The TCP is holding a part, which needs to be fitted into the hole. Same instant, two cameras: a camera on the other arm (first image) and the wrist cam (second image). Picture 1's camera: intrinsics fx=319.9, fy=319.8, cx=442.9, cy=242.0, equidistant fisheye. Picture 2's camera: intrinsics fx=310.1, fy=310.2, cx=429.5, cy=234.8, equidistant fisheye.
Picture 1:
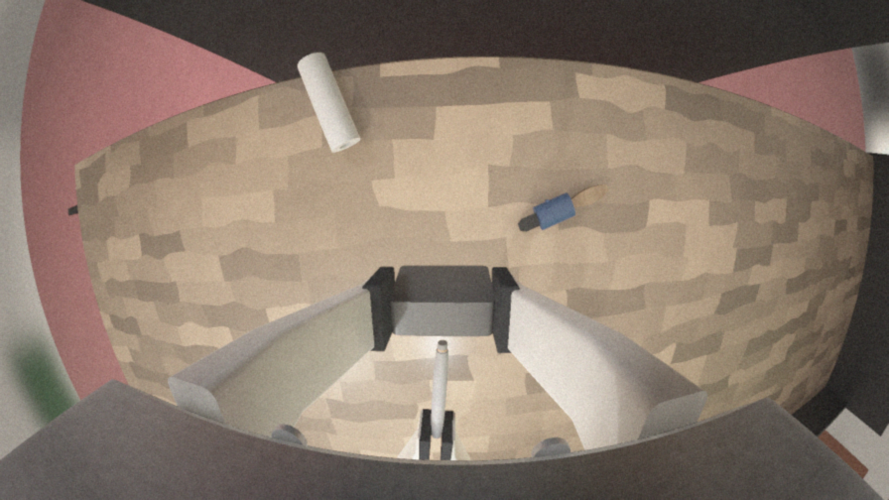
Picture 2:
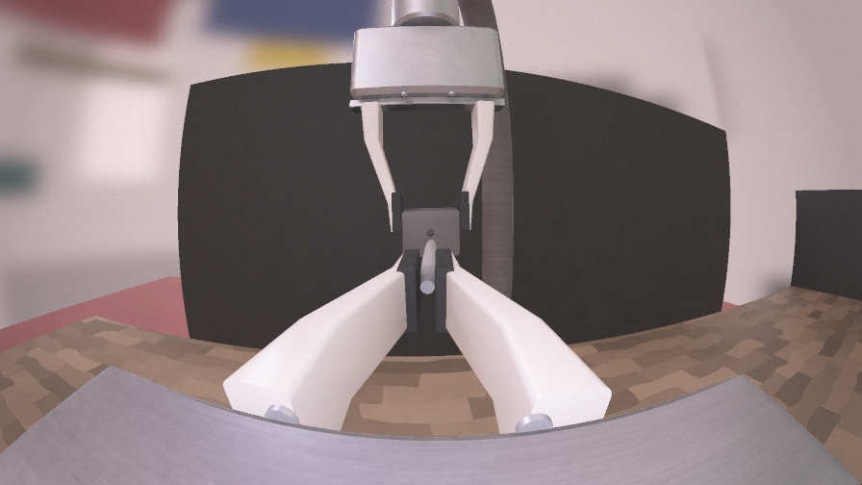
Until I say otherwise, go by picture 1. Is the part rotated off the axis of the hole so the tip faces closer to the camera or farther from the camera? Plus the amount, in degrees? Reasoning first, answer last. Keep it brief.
Tip at x=442, y=342
50 mm back along its center line: x=438, y=410
If it were straight, that would be at x=443, y=410
The difference has a component of 0.0 px farther from the camera
At about 1.33 px/mm, that's 0.0 / 1.33 = 0.0 mm
Its tail end leans asin(0.0 / 50) = 0° that way
=> 0°

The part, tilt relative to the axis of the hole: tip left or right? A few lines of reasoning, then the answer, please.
Tip at x=442, y=342
50 mm back along its center line: x=438, y=410
If it were straight, that would be at x=443, y=410
The difference has a component of 5.7 px left
At about 1.8 px/mm, that's 5.7 / 1.8 = 3.2 mm
Its tail end leans asin(3.2 / 50) = 4° that way, so its tip points right
=> right

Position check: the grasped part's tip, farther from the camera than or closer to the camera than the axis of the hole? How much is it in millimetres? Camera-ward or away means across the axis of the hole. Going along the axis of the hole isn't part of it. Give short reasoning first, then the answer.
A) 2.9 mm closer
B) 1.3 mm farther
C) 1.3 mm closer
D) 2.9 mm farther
Tip at x=442, y=342, hole at x=442, y=315
Gap along the axis ≈ 17.3 mm
Pushed straight in, it lands at x=442, y=311
Its miss has a component of 3.7 px farther from the camera
Scale that way ≈ 1.26 px/mm
Offset = 3.7 / 1.26 = 2.9 mm
=> D

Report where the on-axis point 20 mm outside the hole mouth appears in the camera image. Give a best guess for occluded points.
x=442, y=351

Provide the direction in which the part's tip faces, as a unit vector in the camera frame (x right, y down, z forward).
[0.05, -0.93, -0.35]

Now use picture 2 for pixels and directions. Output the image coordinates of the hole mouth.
x=430, y=233

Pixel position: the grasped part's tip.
x=431, y=243

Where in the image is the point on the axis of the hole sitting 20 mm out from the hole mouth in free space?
x=431, y=239

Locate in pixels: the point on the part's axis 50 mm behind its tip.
x=429, y=267

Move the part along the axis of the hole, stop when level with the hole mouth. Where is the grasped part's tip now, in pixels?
x=430, y=237

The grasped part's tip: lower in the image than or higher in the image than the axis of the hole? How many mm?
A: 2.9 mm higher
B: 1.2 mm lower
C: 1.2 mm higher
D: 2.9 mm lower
D

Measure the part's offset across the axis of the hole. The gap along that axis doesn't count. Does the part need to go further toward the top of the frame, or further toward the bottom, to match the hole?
Further toward the top
